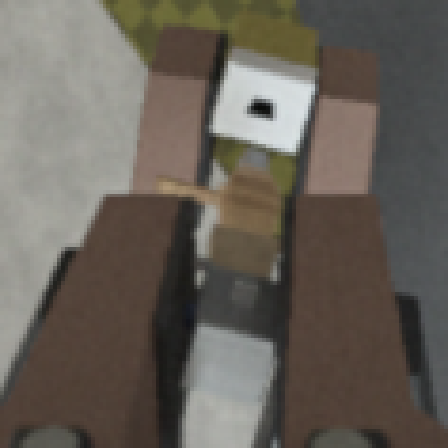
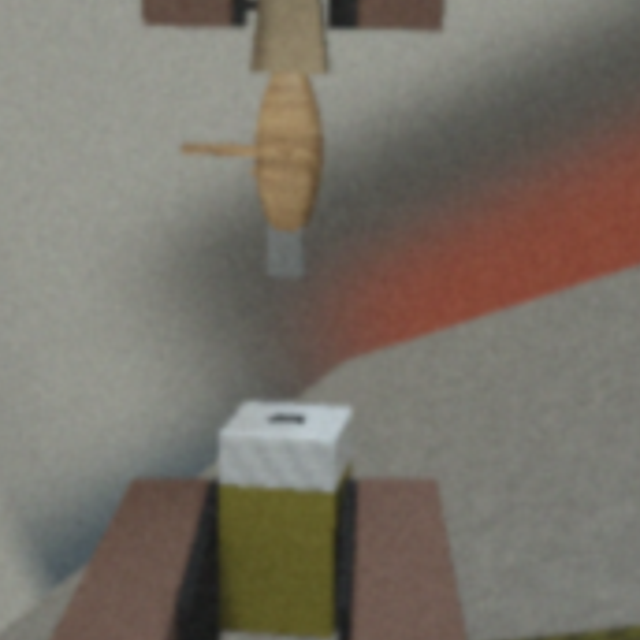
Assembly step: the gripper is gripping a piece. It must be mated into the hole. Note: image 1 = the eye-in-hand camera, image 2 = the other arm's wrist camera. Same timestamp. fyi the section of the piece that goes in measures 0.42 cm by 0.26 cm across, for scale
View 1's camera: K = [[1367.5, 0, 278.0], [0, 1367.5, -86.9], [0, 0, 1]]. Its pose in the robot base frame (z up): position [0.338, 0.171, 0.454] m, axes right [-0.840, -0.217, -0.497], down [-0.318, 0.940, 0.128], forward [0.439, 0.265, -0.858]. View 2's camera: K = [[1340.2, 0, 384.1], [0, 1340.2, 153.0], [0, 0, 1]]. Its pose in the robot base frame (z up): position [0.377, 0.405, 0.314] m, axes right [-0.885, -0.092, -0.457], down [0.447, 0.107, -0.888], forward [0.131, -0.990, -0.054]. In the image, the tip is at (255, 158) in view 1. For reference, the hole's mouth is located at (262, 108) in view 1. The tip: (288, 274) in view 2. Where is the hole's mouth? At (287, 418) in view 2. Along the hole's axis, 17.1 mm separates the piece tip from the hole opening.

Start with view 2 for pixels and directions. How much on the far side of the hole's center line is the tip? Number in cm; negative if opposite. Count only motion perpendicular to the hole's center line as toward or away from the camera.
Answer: -0.01
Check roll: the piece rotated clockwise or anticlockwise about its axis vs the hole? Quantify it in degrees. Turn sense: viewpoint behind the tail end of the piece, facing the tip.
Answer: Unclear from this view: somewhere between 20° clockwise and 14° anticlockwise. I'd look again from closer, or from another side.
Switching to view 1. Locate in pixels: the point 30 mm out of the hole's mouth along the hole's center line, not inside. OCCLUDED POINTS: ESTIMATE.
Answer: (250, 201)
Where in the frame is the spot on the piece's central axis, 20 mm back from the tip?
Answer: (246, 228)
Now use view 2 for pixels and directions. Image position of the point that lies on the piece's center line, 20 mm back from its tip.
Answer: (289, 102)
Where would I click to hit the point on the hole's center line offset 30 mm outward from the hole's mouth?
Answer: (289, 164)
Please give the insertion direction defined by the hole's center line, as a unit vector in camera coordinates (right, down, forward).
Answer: [-0.02, 0.99, 0.11]
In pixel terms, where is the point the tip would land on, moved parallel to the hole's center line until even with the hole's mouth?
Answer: (287, 418)
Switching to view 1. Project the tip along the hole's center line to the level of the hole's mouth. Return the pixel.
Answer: (262, 108)
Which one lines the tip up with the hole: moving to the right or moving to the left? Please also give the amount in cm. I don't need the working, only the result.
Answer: 0.00 cm
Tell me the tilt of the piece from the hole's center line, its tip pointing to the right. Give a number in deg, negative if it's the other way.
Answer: 0
